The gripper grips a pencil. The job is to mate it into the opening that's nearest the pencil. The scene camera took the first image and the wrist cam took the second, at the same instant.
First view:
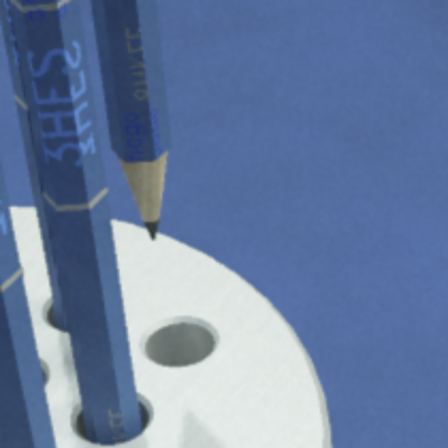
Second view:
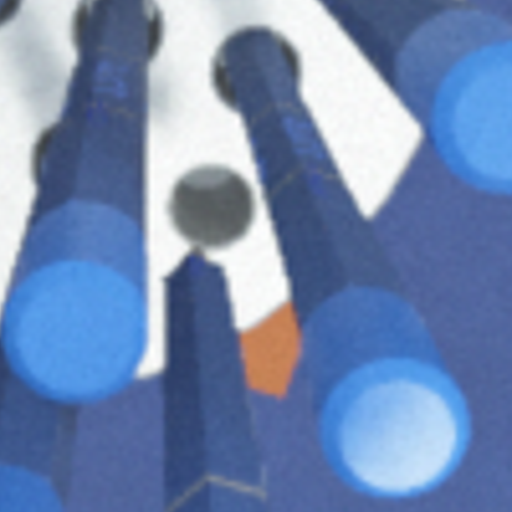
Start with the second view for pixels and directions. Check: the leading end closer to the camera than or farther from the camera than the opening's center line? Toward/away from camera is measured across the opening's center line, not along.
Closer
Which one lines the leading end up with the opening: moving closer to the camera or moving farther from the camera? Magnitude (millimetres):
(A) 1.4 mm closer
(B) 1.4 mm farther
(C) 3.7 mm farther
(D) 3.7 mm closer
B
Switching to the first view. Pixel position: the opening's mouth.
(179, 341)
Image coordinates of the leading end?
(153, 239)
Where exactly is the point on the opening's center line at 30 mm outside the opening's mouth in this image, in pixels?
(160, 182)
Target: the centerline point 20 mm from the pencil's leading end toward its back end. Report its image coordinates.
(138, 122)
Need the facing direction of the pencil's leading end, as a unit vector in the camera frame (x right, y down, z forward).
[0.14, 0.78, 0.61]
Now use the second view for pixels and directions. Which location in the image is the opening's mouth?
(211, 207)
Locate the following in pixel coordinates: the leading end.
(193, 247)
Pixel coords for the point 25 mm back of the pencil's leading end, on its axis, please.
(199, 316)
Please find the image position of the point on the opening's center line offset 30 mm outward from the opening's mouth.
(222, 275)
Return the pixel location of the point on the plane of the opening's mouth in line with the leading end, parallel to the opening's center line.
(188, 199)
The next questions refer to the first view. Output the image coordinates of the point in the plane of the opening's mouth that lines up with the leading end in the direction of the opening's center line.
(168, 353)
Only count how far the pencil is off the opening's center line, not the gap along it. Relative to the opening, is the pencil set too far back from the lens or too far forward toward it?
Too far forward toward the lens, 2.6 mm.
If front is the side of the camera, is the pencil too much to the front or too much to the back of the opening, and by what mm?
Too much to the front, 2.6 mm.
